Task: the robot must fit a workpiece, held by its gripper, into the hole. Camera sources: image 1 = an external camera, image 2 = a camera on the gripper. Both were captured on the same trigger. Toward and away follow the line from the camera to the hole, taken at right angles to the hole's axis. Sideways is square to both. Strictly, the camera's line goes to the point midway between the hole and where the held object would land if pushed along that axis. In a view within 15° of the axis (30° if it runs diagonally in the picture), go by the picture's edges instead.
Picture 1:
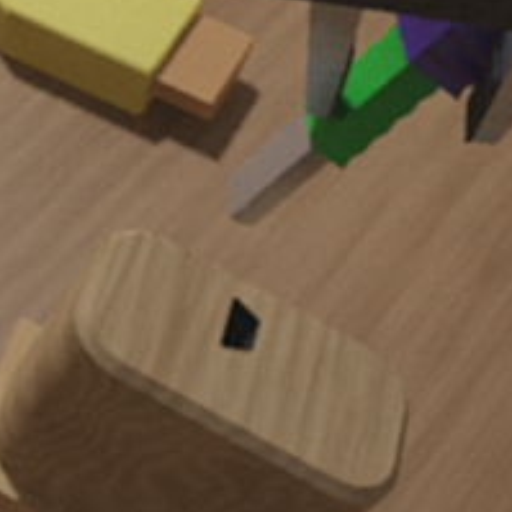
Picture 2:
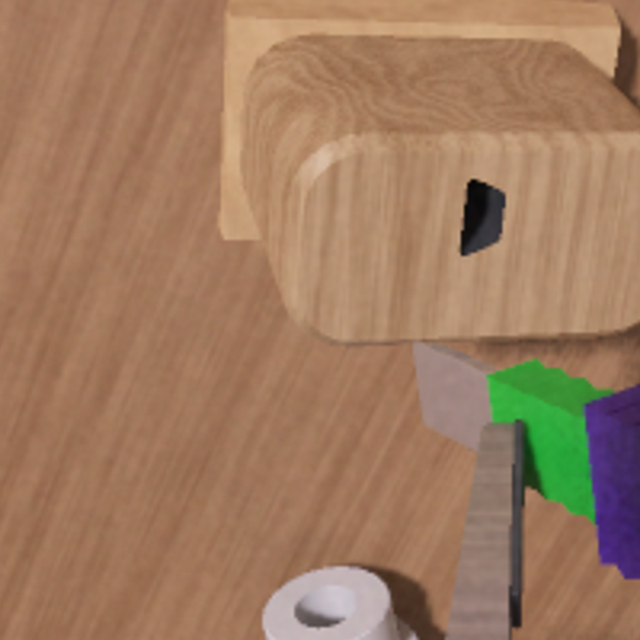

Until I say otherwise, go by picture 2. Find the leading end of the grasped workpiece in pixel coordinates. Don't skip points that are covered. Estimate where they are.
[434, 378]
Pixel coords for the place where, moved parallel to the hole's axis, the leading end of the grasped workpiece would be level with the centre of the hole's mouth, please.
[377, 261]
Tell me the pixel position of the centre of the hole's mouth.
[483, 217]
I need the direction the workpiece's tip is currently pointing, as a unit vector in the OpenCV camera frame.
[-0.54, -0.22, 0.81]
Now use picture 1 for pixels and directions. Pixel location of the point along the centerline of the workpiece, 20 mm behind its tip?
[347, 114]
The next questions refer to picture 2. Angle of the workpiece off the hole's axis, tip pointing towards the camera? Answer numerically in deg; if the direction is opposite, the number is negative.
-5
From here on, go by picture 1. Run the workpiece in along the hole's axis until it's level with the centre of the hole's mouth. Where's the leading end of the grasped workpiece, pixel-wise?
[156, 313]
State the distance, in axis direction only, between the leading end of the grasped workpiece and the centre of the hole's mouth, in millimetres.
27.0
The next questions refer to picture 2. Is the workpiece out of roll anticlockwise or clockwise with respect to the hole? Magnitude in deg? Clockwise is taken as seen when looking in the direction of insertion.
8° anticlockwise
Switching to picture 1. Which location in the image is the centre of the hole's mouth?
[241, 328]
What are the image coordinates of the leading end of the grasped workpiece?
[239, 206]
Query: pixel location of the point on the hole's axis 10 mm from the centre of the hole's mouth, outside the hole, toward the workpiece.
[272, 290]
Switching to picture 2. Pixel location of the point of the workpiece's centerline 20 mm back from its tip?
[544, 429]
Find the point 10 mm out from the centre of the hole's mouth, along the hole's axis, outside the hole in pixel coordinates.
[507, 255]
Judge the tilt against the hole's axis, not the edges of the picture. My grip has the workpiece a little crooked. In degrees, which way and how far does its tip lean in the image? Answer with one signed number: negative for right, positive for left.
21°
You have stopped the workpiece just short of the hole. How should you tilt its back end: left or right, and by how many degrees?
Left, 21°
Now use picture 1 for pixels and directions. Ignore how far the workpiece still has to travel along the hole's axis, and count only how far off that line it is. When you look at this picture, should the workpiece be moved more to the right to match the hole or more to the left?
right
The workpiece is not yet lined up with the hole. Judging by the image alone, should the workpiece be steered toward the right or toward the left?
Toward the right
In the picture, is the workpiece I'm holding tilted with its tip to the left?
Yes
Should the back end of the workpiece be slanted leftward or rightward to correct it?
It should be slanted leftward.
